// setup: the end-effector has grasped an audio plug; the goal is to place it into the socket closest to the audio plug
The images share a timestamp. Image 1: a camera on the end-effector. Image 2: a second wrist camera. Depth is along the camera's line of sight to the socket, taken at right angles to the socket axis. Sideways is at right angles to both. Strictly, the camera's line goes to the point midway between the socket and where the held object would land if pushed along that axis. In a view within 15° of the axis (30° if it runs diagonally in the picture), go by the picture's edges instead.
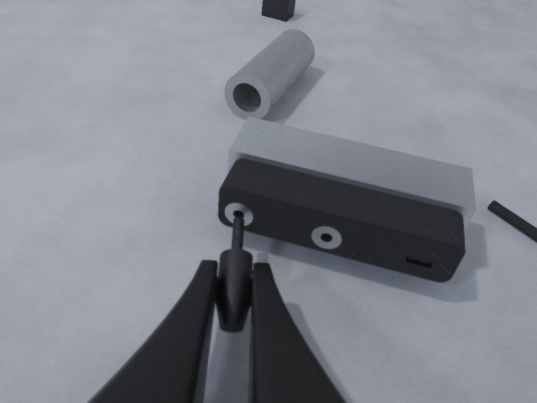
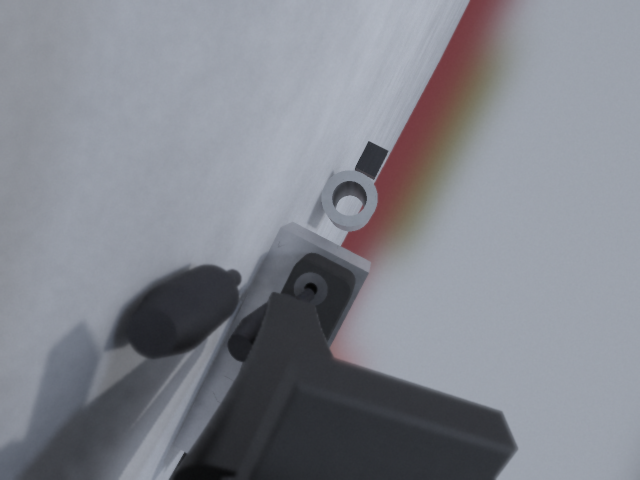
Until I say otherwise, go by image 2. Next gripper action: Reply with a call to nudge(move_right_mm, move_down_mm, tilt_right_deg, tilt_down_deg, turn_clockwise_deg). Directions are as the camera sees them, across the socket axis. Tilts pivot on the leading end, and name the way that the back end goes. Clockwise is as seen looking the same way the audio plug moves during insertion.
nudge(0.0, -0.9, 17, -8, 0)

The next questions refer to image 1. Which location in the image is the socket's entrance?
(238, 214)

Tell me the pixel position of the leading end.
(239, 218)

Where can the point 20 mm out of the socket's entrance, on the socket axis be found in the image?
(217, 258)

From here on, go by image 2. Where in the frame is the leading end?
(309, 294)

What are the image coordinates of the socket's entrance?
(310, 289)

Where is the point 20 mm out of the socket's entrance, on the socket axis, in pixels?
(299, 305)

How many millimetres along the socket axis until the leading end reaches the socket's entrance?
2.2 mm

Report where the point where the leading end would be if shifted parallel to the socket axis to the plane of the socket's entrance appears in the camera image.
(310, 292)

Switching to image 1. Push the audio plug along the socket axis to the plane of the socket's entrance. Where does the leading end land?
(241, 214)

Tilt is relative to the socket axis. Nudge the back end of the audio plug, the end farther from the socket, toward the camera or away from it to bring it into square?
Toward the camera

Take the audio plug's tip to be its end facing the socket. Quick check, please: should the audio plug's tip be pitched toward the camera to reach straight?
No
